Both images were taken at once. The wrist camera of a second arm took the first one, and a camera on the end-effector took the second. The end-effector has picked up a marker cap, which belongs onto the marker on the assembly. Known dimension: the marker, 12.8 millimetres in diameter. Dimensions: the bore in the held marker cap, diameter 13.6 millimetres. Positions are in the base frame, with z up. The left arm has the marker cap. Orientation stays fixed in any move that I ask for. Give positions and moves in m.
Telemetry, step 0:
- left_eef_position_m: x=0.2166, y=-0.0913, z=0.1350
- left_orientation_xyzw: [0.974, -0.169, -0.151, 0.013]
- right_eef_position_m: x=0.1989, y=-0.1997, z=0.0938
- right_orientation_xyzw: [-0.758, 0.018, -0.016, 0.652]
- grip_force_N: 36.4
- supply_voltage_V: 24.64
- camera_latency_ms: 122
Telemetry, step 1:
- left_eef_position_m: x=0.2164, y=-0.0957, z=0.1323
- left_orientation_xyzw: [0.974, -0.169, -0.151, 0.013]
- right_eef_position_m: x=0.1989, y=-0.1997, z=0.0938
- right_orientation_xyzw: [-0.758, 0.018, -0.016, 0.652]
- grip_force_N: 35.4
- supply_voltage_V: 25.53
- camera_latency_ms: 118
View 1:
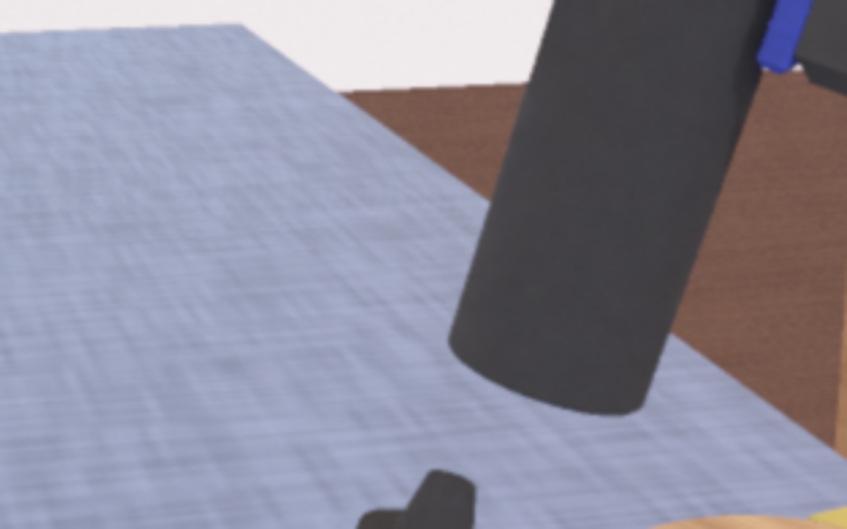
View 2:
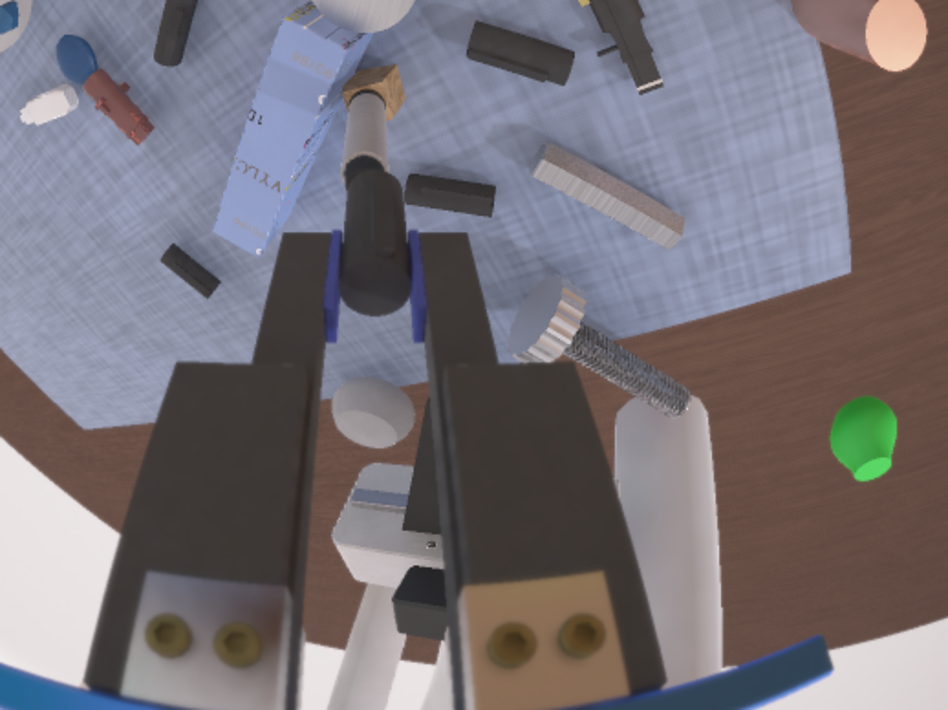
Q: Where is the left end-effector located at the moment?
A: x=0.2164, y=-0.0957, z=0.1323

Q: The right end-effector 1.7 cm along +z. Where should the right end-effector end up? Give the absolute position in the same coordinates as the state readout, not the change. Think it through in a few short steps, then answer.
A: Now at x=0.1989, y=-0.1997, z=0.0938
Move by x=0.0000, y=0.0000, z=0.0170
x: 0.1989 + 0.0000 = 0.1989
y: -0.1997 + 0.0000 = -0.1997
z: 0.0938 + 0.0170 = 0.1108
Answer: x=0.1989, y=-0.1997, z=0.1108

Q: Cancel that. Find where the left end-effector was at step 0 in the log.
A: x=0.2166, y=-0.0913, z=0.1350
